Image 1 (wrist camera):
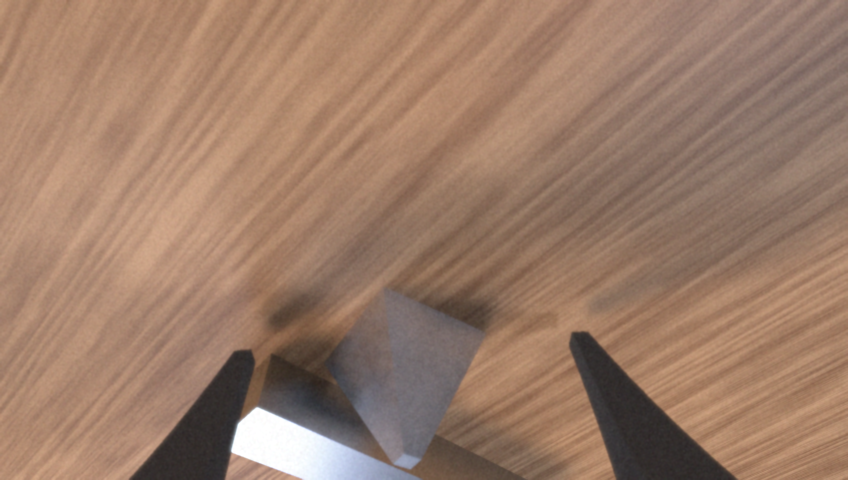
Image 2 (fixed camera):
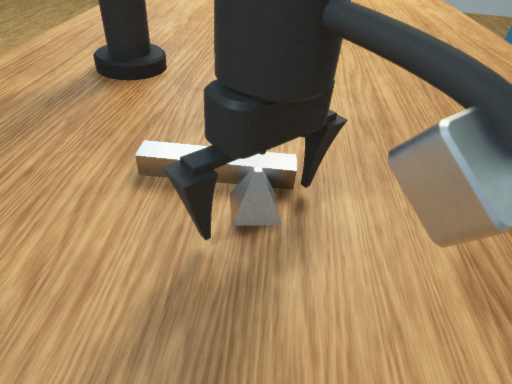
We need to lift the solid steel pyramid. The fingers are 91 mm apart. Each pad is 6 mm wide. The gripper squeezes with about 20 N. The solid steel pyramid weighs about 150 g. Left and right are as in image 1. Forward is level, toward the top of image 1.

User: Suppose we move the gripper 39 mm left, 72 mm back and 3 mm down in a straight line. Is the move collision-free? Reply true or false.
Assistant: false
